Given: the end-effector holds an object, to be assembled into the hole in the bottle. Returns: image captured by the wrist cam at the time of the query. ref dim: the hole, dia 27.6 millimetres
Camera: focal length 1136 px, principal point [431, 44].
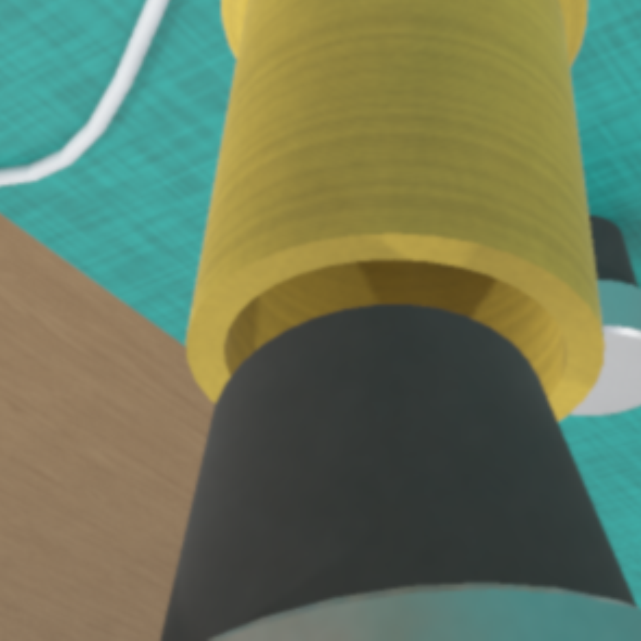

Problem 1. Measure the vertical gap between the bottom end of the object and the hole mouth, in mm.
11.4

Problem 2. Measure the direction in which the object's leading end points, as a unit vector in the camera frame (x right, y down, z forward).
[-0.11, -0.49, 0.87]

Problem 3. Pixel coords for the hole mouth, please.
[396, 362]

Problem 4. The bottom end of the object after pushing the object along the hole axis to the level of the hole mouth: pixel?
[385, 290]

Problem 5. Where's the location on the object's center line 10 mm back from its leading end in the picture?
[392, 563]

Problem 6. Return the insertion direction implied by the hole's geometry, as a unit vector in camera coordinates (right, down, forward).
[0.00, -0.68, 0.73]

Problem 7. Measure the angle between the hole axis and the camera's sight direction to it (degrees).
59

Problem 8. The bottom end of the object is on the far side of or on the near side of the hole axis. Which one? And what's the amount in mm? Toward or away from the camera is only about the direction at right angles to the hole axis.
9.9 mm to the near side

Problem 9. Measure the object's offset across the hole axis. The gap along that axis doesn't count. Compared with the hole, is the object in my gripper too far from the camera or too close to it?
It's too close to the camera.

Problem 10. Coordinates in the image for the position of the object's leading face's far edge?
[381, 542]

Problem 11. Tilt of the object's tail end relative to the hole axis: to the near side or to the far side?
near side

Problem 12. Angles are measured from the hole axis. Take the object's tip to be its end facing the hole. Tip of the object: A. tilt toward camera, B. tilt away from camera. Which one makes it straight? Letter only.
A

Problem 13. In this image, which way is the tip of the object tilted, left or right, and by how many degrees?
Left, 6 degrees

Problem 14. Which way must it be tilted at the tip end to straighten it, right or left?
right

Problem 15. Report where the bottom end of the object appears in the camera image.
[380, 432]
